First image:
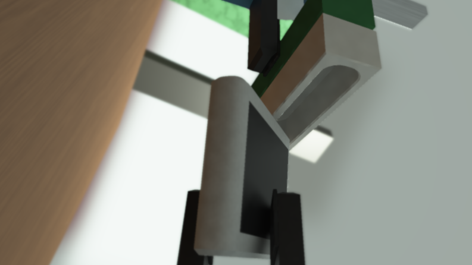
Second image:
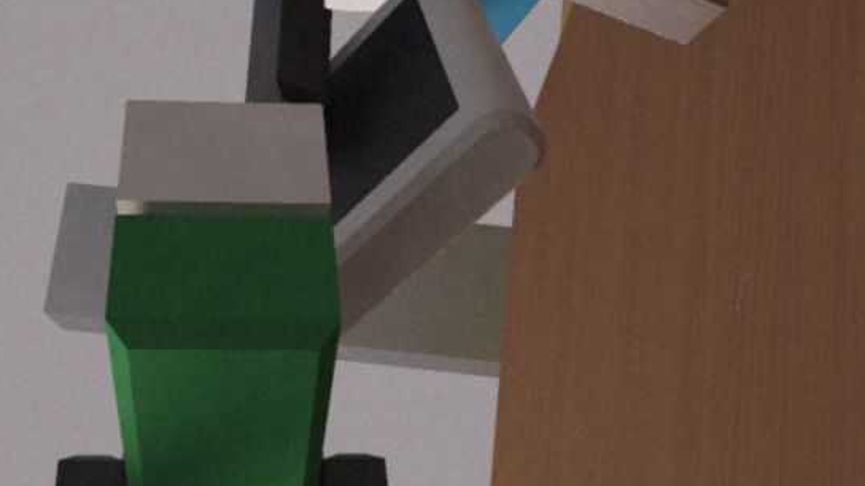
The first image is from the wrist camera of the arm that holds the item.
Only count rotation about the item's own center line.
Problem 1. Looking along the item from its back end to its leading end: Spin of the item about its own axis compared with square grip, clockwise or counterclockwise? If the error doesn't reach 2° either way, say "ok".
counterclockwise
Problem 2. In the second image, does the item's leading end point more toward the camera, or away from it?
toward
